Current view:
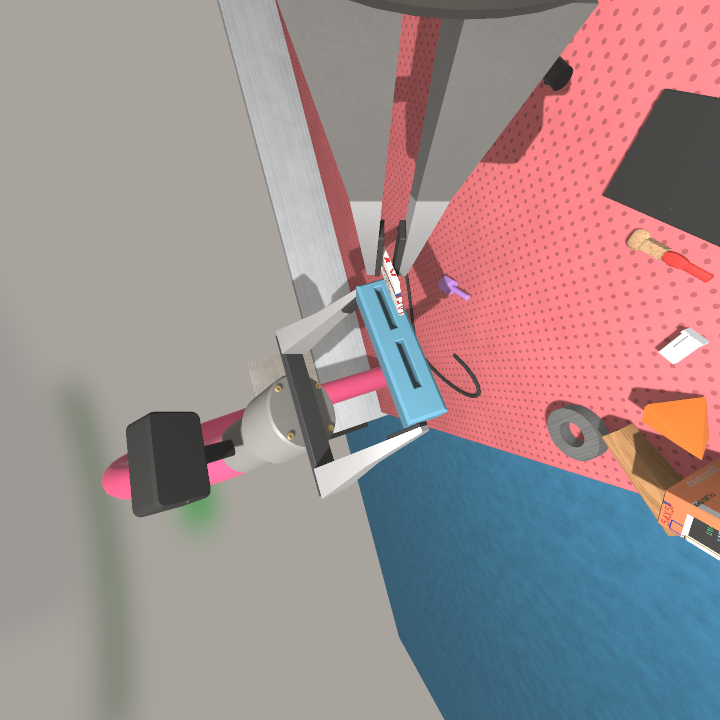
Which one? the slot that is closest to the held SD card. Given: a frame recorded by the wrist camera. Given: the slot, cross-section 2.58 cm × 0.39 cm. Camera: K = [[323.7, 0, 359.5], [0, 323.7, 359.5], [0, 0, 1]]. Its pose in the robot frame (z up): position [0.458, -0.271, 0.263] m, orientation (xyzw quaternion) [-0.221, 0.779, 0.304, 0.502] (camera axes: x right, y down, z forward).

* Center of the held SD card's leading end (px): (392, 293)
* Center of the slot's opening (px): (385, 306)
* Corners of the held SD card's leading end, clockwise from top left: (381, 273), (385, 271), (403, 314), (399, 315)
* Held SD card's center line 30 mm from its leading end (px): (385, 258)
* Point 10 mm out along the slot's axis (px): (387, 297)
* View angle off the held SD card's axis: 27°
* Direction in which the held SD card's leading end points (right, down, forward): [0.18, 0.26, 0.95]
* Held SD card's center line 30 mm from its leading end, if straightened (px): (400, 253)
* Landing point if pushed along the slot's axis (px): (389, 311)

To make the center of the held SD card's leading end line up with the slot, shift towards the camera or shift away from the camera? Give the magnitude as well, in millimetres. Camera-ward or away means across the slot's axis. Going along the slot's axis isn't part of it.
Away, 2 mm

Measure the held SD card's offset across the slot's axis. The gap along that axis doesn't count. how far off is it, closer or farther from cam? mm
closer, 2 mm

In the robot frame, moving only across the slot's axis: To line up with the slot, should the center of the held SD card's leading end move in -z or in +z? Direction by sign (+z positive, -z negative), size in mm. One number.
1

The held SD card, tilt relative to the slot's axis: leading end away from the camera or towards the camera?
Away

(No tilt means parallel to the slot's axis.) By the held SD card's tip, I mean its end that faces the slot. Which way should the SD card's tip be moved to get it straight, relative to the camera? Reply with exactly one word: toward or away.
toward

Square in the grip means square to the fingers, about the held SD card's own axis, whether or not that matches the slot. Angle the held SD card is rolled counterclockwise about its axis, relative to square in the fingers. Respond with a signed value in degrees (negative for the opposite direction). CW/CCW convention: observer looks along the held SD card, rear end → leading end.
20

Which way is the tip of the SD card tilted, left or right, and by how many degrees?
Right, 10 degrees

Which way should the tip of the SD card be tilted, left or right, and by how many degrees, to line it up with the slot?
Left, 10 degrees

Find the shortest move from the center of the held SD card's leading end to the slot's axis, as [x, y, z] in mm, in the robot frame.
[2.8, -1.2, 0.5]

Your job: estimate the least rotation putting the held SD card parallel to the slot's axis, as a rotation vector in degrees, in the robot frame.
[10, -5, -1]

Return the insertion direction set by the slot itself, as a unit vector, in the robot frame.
[0.41, 0.89, -0.21]
